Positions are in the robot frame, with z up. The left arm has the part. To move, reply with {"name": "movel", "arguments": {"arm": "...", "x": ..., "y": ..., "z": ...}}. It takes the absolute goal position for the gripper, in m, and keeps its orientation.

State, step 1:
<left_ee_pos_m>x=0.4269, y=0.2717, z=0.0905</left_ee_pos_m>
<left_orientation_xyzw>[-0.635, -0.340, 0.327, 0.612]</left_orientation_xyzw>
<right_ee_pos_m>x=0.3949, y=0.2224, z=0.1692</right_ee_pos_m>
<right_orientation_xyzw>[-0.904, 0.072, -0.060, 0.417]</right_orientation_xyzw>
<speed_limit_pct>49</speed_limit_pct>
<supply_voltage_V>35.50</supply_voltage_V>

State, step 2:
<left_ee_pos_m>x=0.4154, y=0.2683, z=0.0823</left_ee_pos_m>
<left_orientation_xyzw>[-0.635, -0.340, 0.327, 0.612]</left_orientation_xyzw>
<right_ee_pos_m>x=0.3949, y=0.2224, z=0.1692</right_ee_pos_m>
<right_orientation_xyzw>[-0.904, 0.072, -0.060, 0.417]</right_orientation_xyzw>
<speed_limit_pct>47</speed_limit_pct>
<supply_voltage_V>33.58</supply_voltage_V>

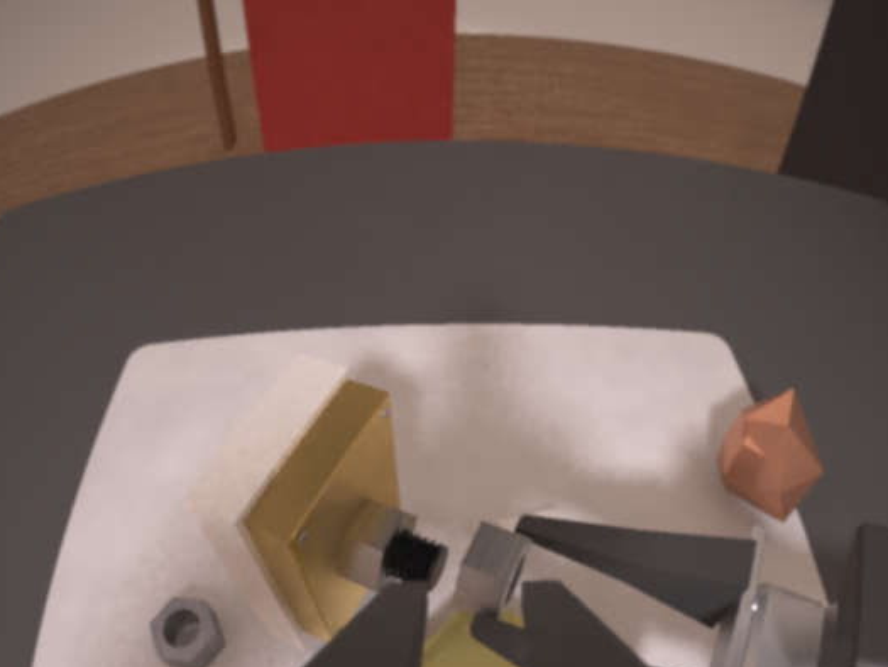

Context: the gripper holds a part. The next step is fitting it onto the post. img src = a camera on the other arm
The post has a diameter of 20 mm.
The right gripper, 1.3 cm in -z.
{"name": "movel", "arguments": {"arm": "right", "x": 0.3949, "y": 0.2224, "z": 0.1562}}
